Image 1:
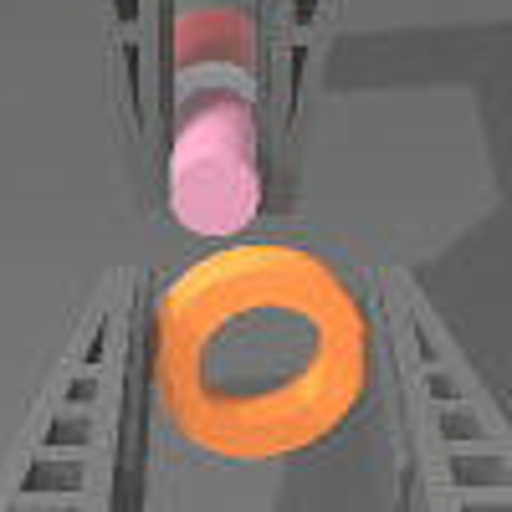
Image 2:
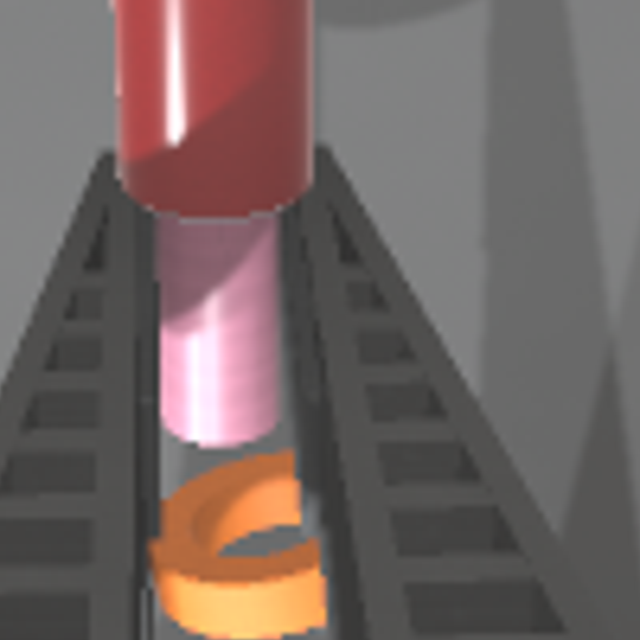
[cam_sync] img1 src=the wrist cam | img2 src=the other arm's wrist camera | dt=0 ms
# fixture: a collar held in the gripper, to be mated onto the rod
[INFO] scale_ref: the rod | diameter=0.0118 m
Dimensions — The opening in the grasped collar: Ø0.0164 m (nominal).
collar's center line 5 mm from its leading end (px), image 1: (259, 358)
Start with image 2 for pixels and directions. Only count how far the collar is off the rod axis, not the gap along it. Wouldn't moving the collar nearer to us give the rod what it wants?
Yes
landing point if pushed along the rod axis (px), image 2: (262, 359)
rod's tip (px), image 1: (214, 196)
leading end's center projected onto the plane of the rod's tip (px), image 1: (248, 270)
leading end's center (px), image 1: (251, 340)
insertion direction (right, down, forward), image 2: [-0.02, -0.92, -0.40]
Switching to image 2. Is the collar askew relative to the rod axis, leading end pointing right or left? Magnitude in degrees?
left, 11 degrees
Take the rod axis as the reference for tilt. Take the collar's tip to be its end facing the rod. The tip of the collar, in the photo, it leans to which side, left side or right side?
left
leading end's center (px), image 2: (263, 514)
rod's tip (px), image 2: (220, 414)
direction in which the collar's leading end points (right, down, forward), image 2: [-0.20, -0.91, -0.36]
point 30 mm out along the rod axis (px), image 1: (214, 304)
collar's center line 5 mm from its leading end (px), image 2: (272, 553)
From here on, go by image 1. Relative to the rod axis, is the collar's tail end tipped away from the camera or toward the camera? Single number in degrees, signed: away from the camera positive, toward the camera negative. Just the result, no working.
-2
